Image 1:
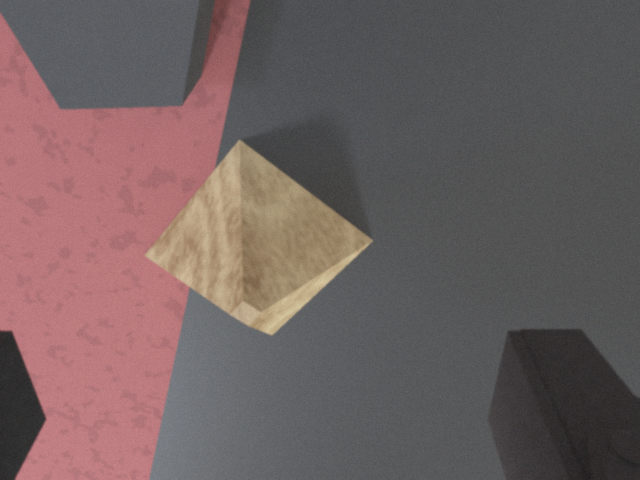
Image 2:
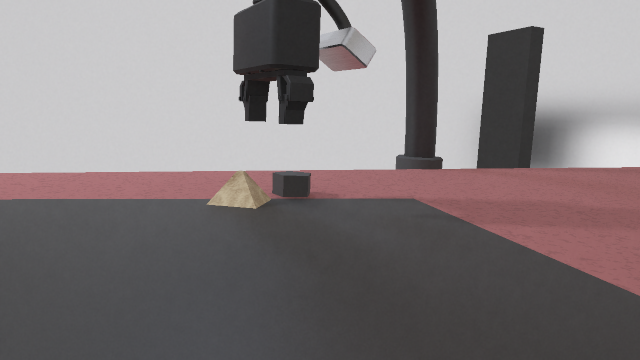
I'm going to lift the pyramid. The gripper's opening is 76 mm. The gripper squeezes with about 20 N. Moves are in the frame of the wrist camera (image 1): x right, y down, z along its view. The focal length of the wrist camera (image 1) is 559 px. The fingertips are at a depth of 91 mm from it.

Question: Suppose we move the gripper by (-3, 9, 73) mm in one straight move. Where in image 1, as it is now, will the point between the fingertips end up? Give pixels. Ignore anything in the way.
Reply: (279, 347)

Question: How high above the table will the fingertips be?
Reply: 26 mm

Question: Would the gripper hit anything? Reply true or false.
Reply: false

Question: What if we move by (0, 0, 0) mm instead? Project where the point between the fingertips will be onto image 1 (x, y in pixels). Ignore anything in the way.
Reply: (263, 376)

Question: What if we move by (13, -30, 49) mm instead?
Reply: (333, 210)

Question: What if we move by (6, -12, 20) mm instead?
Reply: (301, 293)

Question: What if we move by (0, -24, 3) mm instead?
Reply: (265, 227)
